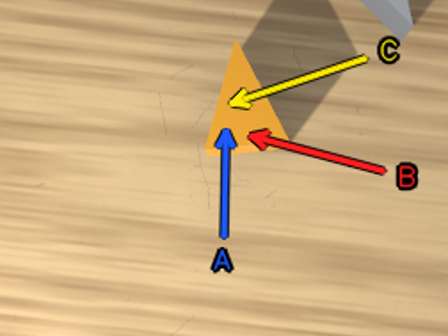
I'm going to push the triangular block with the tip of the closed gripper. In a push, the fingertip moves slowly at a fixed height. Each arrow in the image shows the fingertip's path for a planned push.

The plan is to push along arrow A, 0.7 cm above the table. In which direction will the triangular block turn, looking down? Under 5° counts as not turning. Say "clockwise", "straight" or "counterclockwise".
clockwise
